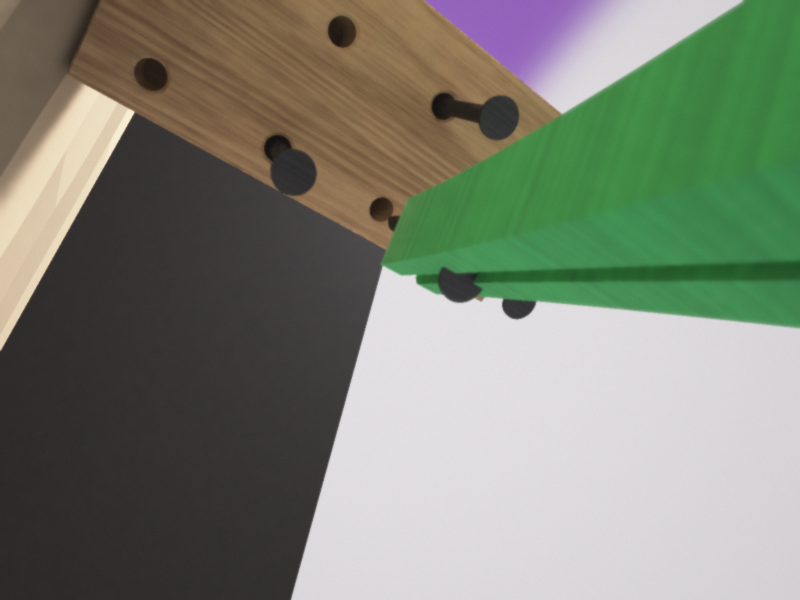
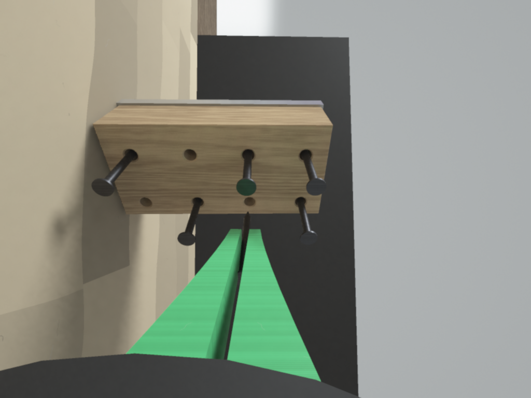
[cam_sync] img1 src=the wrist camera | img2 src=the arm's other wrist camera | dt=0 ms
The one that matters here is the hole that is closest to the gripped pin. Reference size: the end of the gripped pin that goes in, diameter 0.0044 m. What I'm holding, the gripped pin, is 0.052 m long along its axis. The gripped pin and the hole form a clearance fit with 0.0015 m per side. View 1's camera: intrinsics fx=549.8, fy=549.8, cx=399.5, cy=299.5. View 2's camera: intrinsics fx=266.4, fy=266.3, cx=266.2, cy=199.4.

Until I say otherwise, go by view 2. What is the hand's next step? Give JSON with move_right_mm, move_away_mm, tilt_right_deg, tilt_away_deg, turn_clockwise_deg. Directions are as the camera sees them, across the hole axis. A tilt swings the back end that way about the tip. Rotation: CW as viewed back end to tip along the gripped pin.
{"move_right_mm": 0.7, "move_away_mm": -0.1, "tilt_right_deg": 1, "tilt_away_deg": 1, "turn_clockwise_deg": 0}
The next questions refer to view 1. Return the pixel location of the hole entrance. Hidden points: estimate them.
(382, 210)
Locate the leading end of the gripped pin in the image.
(389, 217)
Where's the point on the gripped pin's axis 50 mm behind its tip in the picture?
(458, 275)
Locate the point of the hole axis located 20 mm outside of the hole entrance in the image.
(402, 228)
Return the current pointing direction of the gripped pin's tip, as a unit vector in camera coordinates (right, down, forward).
[-0.29, -0.36, 0.89]
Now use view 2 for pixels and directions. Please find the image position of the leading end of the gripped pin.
(247, 211)
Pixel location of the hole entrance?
(249, 202)
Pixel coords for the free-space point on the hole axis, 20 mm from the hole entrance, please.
(248, 222)
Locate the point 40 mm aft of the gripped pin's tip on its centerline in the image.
(244, 259)
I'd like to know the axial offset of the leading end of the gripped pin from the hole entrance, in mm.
9.9 mm
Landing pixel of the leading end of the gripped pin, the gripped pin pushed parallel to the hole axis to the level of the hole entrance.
(248, 202)
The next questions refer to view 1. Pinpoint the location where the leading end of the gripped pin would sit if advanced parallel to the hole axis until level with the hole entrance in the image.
(380, 209)
